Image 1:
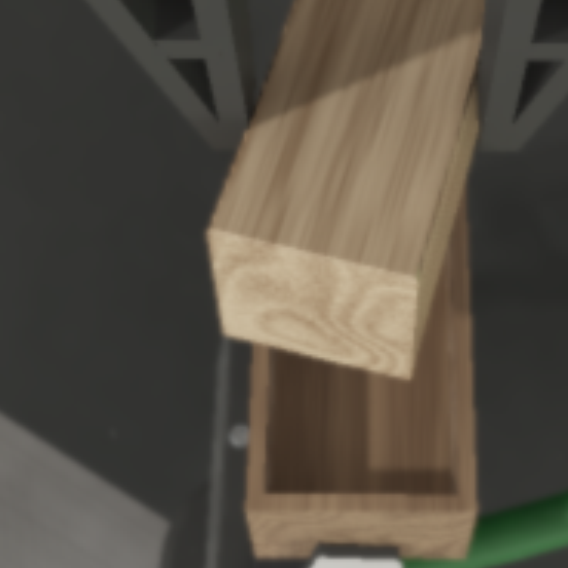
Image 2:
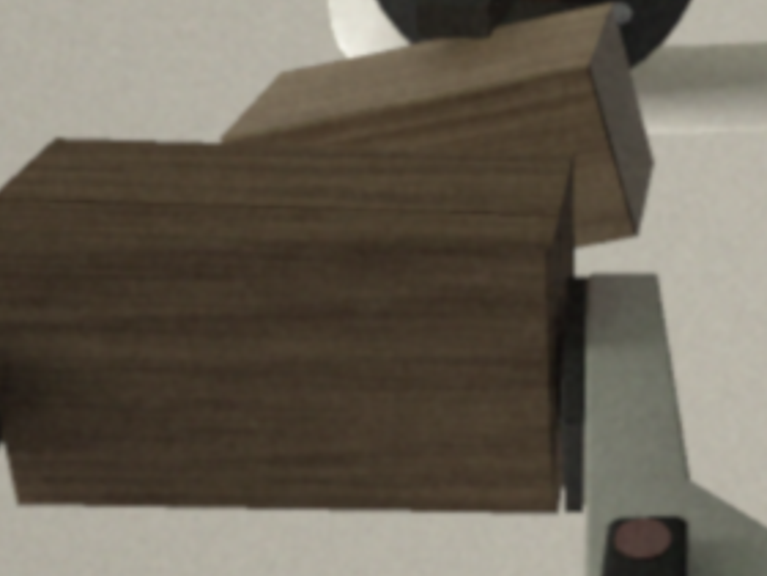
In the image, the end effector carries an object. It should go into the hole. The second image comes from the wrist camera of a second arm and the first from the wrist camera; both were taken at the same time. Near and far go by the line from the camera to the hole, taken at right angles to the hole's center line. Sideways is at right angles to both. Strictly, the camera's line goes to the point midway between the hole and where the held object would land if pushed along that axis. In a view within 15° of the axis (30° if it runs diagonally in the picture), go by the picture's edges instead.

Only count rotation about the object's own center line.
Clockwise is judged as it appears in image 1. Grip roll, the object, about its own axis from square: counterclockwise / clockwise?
clockwise

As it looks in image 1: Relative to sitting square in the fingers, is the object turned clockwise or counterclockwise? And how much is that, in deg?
15° clockwise

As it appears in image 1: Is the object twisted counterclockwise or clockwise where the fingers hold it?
clockwise

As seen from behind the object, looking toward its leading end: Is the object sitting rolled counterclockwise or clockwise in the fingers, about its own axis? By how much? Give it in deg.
15° clockwise

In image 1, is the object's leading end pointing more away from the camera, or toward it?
away
